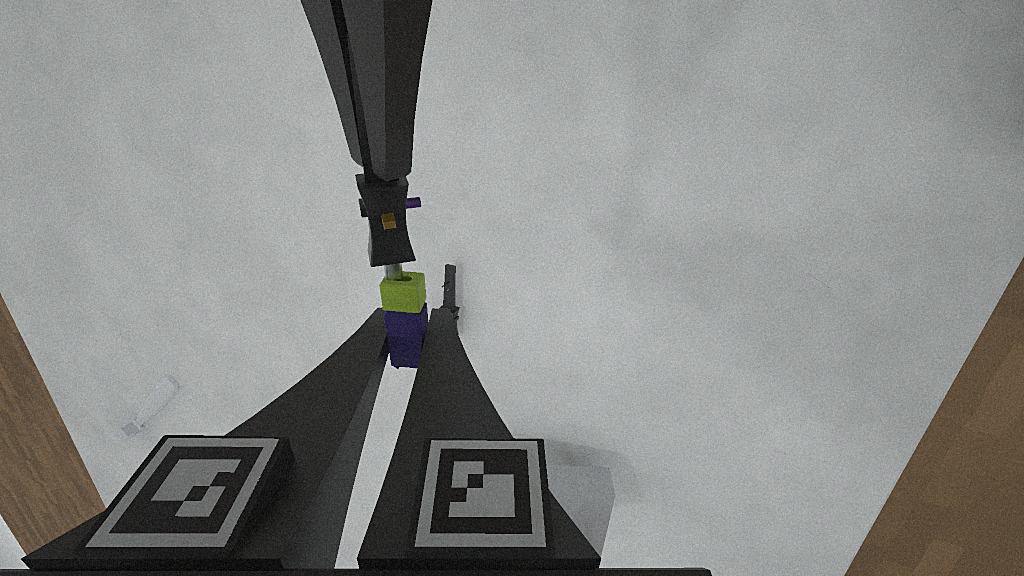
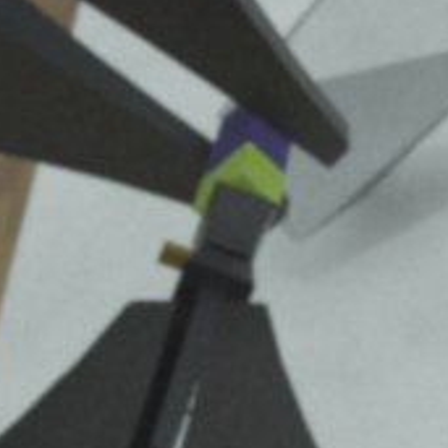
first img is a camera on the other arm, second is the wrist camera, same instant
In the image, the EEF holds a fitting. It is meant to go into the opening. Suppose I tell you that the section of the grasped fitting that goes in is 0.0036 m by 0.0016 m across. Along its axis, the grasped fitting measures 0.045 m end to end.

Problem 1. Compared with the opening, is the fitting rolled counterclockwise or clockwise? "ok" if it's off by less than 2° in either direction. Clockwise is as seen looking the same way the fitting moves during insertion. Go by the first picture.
Counterclockwise
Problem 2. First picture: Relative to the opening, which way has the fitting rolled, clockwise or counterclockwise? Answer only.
Counterclockwise
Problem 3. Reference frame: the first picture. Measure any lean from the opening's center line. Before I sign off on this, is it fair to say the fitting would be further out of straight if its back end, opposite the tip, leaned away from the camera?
No
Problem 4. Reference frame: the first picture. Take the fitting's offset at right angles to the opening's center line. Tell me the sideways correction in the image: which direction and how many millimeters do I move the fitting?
Right, 2 mm
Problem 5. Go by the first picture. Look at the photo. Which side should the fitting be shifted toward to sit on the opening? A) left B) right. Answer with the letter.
B
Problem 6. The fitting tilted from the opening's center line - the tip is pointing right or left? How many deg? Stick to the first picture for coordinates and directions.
0°
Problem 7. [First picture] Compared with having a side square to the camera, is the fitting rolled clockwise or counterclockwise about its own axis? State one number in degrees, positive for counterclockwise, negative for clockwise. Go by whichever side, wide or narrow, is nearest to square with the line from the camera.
4
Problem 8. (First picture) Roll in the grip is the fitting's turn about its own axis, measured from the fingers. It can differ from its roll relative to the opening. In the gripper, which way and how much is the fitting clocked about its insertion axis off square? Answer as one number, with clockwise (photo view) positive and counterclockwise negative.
22°
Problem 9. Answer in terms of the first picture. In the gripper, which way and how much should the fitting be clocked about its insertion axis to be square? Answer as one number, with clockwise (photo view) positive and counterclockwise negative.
-22°
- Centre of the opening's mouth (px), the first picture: (402, 277)
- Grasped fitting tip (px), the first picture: (394, 277)
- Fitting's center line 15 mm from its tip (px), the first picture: (385, 211)
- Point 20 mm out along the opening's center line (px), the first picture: (391, 186)
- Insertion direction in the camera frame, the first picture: [-0.04, 0.83, 0.56]
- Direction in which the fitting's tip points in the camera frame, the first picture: [-0.04, 0.81, 0.59]
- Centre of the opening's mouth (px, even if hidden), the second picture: (235, 207)
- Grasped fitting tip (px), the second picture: (242, 198)
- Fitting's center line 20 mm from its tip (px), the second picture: (210, 298)
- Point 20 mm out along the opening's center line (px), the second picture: (209, 311)
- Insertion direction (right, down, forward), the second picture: [-0.02, -0.54, 0.84]
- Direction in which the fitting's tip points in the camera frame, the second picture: [0.02, -0.52, 0.85]
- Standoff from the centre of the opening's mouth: 0 mm
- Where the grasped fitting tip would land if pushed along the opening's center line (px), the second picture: (243, 198)
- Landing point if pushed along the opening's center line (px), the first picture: (394, 278)
